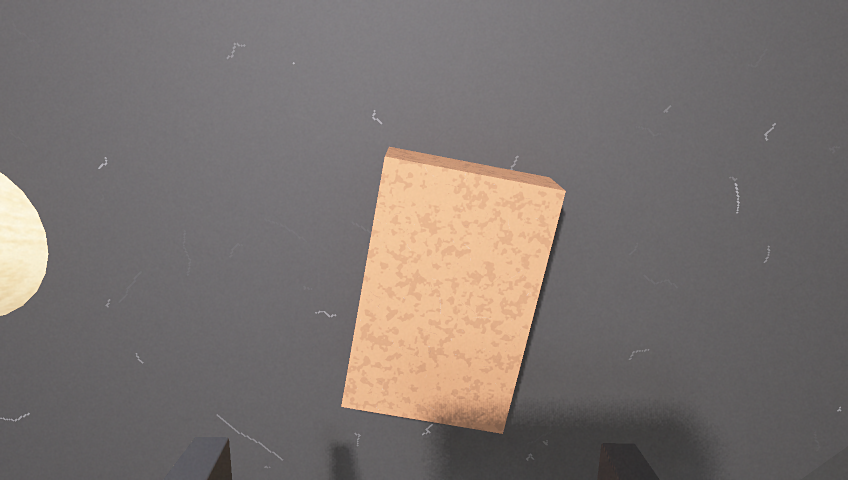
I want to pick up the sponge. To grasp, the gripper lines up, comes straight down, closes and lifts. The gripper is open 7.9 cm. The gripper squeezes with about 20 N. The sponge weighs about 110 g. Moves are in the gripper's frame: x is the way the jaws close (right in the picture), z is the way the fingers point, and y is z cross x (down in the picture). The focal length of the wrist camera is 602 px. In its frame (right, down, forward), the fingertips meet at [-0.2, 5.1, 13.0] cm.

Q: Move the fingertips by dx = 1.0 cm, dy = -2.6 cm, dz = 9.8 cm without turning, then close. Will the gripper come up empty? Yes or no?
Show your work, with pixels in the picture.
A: Open fingertips: [338, 235] and [557, 239]
Their height above the table: 0.7 cm
Way in: clear.
The fingers overlap it by 1.9 cm from their tips.
Width at the pads: 6.1 cm
Once gripped, the pads press on it about 10° from head-on.
Weight: about 110 g
Center of mass: [446, 291], 1.9 cm horizontally from the middle of where it's gripped
The pads can hold that.
Answer: No

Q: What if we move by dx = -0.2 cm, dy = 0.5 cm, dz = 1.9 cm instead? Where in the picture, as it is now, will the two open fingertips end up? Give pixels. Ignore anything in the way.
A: [247, 439] and [565, 444]

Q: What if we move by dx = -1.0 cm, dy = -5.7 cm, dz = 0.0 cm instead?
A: [157, 211] and [573, 219]

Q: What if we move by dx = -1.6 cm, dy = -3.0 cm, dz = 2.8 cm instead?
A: [194, 294] and [515, 300]
